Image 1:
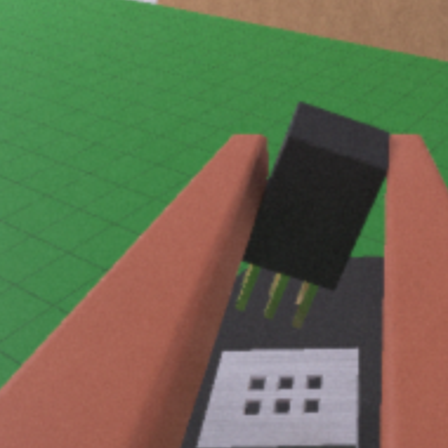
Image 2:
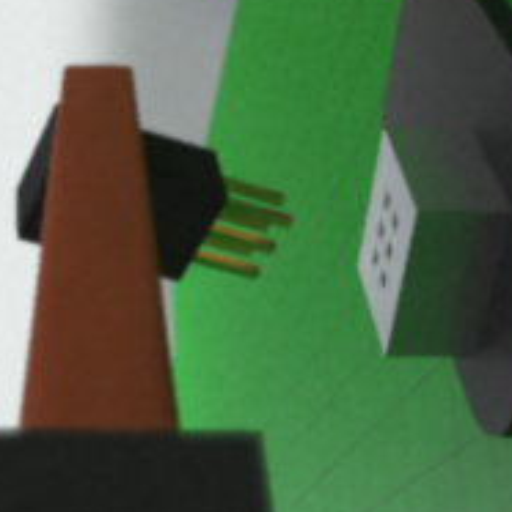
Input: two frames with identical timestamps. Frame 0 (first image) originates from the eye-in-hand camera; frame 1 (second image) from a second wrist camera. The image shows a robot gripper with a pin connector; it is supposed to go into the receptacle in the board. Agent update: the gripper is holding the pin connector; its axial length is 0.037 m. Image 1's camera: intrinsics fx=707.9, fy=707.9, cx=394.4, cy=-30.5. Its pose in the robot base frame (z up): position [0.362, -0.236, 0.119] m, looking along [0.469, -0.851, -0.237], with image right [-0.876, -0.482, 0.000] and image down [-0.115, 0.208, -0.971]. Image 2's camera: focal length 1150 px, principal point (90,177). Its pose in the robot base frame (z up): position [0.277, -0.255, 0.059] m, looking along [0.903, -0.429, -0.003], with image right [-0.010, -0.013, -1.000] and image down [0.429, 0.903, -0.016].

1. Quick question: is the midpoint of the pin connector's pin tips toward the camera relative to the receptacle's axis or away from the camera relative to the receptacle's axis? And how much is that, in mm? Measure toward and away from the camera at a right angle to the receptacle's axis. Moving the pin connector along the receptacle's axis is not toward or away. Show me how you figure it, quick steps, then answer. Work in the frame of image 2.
Image 2: tip at (269,236), receptacle at (384,241)
Image 1: tip at (271,303), receptacle at (284,394)
Let g be the gap along the axis, d the offset away from image 2's camera, and s the offset downward in image 2
s ≈ -0.4 mm
In image 2 it looks 16.2 mm out along the axis: 0.97 g + 0.25 d = 16.2
In image 1 it looks -1.5 mm across the axis (right is positive): -0.47 d - 0.88 s = -1.5
Solving: g = 15.7 mm, d = 3.9 mm
Final answer: away, 3.9 mm
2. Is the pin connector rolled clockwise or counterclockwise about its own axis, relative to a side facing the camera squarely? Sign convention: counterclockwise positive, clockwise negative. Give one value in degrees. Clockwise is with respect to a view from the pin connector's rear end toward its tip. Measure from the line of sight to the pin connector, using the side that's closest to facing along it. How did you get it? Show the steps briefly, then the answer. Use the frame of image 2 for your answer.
Across its tip, its midline runs from (251,265) to (288,207)
Square to the camera, that would run from (258,275) to (280,198)
So it's rolled about 34° clockwise
Final answer: -34
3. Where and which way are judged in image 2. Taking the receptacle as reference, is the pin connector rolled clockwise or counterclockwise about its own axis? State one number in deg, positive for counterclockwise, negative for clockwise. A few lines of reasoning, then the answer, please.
Across its tip, its midline runs from (251,265) to (288,207)
Matched to the receptacle, that would run from (252,266) to (288,206)
So it's rolled about 2° clockwise
Final answer: -2
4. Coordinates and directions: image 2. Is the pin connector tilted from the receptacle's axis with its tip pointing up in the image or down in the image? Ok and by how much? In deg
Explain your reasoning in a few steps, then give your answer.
Tip at (269,236)
30 mm back along its center line: (79,183)
If it were straight, that would be at (64,233)
The difference has a component of 49.1 px up in the image
At about 7.0 px/mm, that's 49.1 / 7.0 = 7.0 mm
Its rear end leans asin(7.0 / 30) = 13° that way, so its tip points down in the image
Final answer: down, 13°
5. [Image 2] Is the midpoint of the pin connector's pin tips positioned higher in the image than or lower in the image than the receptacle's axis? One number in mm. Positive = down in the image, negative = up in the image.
-0.4
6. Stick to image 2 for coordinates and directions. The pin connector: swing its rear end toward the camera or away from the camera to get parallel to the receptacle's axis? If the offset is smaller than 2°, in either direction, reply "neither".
away
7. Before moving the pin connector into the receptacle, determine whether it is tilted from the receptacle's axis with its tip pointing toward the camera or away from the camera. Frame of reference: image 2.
away
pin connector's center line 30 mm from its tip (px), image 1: (328,166)
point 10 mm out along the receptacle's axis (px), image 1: (282,345)
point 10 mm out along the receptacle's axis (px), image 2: (314,240)
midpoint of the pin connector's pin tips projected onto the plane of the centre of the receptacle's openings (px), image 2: (377,238)
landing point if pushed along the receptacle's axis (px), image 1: (274,378)
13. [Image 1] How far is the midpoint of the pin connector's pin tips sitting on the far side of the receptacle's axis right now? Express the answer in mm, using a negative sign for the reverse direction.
3.7
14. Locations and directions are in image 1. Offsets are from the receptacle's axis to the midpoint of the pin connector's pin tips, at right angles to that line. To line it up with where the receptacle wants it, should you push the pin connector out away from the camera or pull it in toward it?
Pull in
